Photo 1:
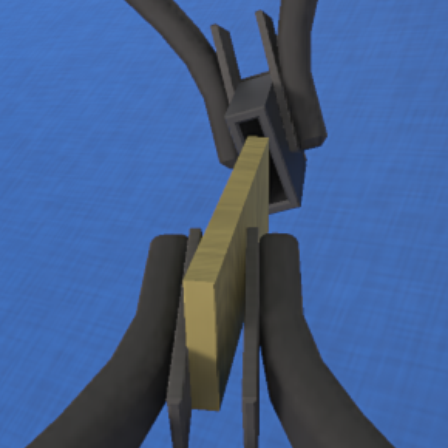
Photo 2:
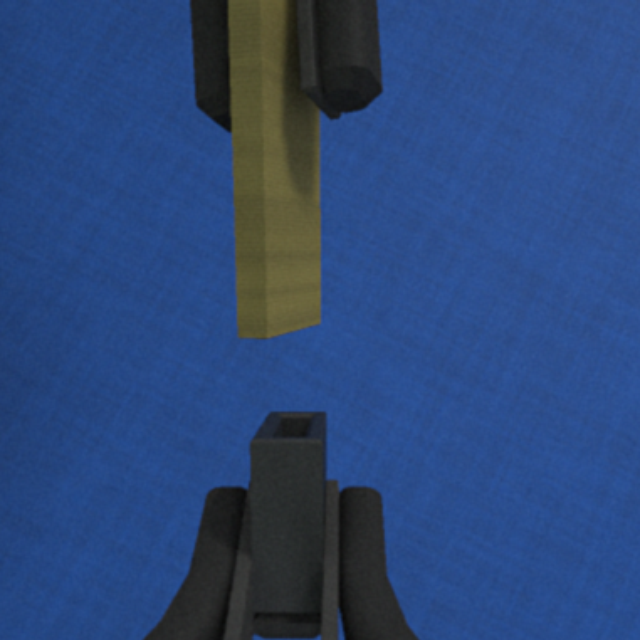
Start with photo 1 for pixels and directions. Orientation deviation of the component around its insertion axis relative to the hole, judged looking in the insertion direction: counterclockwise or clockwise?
clockwise

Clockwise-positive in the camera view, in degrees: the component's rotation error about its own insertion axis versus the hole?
18°

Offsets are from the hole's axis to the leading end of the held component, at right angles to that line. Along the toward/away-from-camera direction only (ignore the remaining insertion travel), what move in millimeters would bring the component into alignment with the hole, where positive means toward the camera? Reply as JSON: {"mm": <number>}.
{"mm": -1.9}

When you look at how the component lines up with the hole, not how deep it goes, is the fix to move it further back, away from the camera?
Yes

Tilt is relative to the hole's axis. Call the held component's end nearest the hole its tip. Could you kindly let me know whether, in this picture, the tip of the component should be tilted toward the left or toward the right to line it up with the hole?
The tip should be tilted toward the left.

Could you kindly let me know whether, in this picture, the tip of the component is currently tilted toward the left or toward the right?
The tip is tilted toward the right.

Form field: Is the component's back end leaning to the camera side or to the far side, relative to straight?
The back end leans 3° to the camera side.

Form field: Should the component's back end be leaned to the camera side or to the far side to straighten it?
The back end should be leaned 3° to the far side.

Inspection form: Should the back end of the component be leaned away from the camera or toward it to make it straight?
The back end should be leaned 3° away from the camera.
